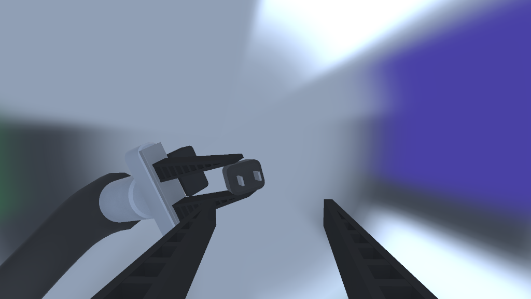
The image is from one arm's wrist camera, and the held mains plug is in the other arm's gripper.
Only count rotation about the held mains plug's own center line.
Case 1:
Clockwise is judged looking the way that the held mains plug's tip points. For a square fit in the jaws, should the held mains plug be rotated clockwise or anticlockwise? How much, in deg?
10° clockwise

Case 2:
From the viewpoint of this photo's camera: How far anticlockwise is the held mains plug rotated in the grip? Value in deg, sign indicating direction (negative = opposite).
-10
